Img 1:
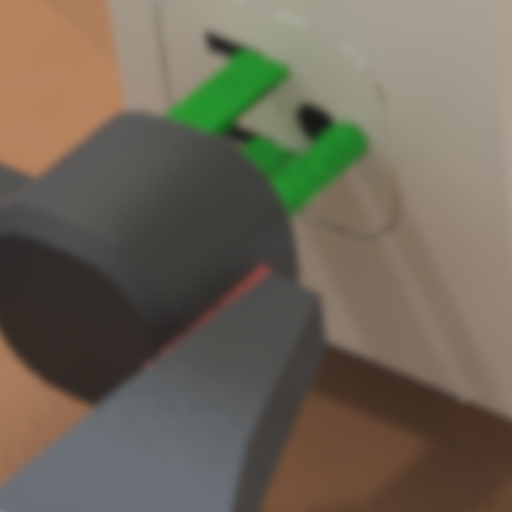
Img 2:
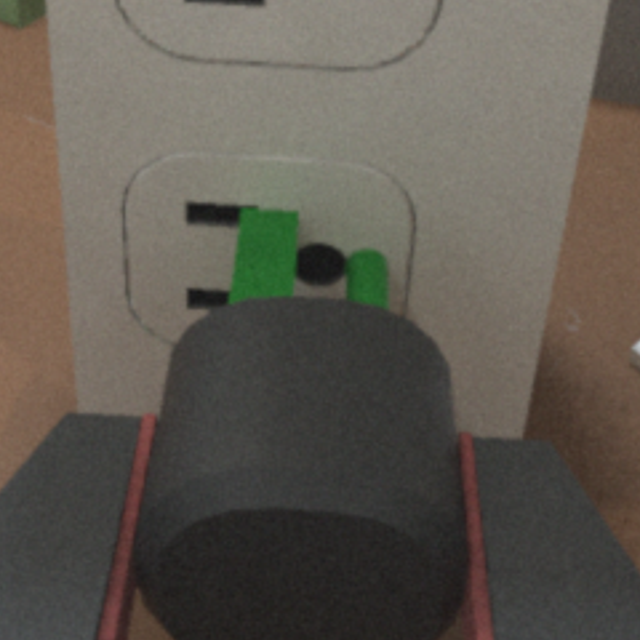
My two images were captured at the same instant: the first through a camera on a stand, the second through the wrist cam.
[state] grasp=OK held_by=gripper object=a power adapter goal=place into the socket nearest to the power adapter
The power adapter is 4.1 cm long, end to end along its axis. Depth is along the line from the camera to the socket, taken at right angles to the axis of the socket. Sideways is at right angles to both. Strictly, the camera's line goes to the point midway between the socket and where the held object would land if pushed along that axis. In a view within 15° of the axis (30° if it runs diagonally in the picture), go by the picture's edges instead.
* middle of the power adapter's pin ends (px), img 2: (314, 258)
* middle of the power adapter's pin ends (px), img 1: (313, 118)
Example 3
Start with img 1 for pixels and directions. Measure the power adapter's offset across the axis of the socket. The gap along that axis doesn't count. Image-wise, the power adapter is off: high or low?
Low
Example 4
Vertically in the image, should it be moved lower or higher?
Higher
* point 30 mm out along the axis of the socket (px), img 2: (244, 489)
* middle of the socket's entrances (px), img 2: (267, 261)
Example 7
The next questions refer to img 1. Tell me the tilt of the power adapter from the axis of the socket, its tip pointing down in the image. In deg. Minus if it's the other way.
0
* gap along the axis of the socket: 0.000 m
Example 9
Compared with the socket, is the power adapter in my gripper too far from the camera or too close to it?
It's too close to the camera.
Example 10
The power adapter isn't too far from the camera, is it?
No, it isn't.
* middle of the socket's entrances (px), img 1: (276, 109)
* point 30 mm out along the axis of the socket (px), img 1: (98, 259)
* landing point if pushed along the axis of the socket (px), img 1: (314, 118)
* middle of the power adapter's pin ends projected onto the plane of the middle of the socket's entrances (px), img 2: (314, 257)
